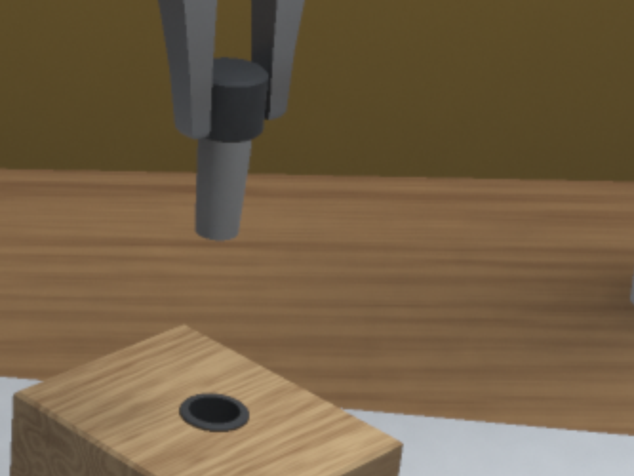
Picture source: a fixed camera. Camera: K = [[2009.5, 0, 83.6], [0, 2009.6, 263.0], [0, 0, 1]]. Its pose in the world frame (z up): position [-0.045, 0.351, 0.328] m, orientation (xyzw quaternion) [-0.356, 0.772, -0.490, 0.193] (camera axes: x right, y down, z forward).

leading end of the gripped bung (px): (216, 231)
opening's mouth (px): (214, 410)
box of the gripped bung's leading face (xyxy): [194, 221, 238, 240]
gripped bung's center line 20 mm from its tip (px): (222, 163)
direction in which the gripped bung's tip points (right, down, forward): [-0.05, 0.89, 0.44]
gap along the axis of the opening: 52.8 mm
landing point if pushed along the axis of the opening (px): (201, 399)
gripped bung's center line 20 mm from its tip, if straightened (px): (222, 163)
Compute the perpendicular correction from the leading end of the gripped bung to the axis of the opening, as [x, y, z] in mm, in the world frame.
[-6.4, 1.3, 0.0]
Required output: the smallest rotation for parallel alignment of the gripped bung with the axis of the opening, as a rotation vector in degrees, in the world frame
[0, 0, 0]
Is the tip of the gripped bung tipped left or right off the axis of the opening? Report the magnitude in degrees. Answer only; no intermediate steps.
0 degrees
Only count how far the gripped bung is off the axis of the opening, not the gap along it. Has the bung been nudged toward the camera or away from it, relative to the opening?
Away from it
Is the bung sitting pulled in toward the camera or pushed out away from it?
Pushed out away from the camera, 5.3 mm.
